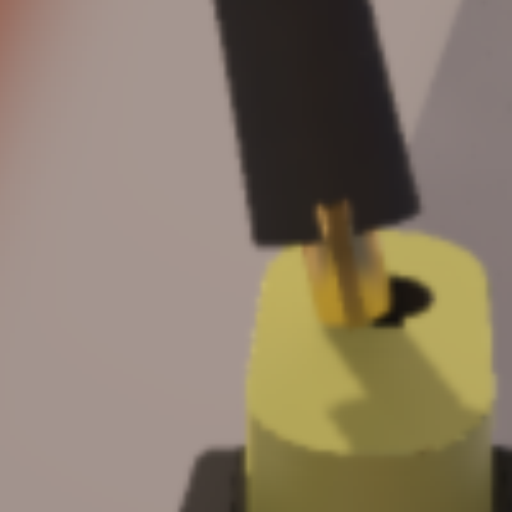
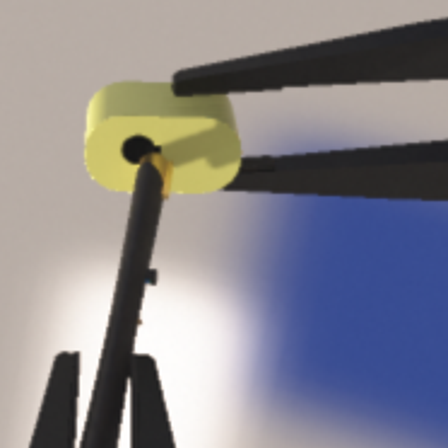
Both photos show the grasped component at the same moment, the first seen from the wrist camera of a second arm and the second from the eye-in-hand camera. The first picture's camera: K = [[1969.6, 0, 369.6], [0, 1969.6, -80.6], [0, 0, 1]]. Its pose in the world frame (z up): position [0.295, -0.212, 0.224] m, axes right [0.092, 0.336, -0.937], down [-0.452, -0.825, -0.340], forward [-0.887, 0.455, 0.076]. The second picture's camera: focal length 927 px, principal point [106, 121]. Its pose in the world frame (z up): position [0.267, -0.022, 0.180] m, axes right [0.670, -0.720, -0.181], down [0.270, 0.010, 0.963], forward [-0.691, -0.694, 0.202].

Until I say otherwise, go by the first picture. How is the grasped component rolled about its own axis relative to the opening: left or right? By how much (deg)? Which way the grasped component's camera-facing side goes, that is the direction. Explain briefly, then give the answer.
Across its leading end, its midline runs from [316, 317] to [392, 301]
Matched to the opening, that would run from [316, 315] to [392, 303]
So it's rolled about 7° right
Answer: 7° right

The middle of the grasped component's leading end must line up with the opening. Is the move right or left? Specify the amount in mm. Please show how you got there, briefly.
Leading end at [354, 309], opening at [388, 297]
Gap along the axis ≈ 0.9 mm
Pushed straight in, it lands at [354, 319]
Its miss has a component of 34.5 px left
Scale that way ≈ 12.23 px/mm
Offset = 34.5 / 12.23 = 2.8 mm
Answer: 2.8 mm right

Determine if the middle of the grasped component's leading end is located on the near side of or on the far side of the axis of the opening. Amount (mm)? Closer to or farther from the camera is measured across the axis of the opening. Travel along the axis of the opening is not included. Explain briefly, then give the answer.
The first picture: leading end at [354, 309], opening at [388, 297]
The second picture: leading end at [154, 163], opening at [138, 150]
Let g be the gap along the axis, d the offset away from the first picture's camera, and s the offset to the right in the first picture
s ≈ -2.8 mm
In the first picture it looks -1.0 mm out along the axis: 0.86 g + 0.51 d + 0.01 s = -1.0
In the second picture it looks 3.3 mm across the axis (right is positive): -1.0 d + 0.03 s = 3.3
Solving: g = 0.9 mm, d = -3.4 mm
Answer: 3.4 mm to the near side

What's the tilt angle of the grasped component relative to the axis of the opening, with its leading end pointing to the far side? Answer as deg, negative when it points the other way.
-9

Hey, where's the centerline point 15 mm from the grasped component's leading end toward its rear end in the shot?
[318, 133]

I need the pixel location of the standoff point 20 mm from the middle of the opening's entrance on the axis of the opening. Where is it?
[390, 75]

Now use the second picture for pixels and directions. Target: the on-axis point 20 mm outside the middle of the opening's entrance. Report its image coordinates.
[140, 202]

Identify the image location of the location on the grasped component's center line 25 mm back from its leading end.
[137, 250]

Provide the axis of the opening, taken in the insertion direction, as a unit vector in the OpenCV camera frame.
[0.02, -0.48, 0.88]

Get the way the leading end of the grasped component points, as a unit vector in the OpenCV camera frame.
[0.17, -0.63, 0.75]

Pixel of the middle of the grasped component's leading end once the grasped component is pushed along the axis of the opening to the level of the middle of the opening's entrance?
[154, 161]

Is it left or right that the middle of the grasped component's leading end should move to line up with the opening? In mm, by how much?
3.3 mm left

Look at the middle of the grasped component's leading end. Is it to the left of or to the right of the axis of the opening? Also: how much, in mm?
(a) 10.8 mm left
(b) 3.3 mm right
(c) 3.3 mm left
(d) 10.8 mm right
b
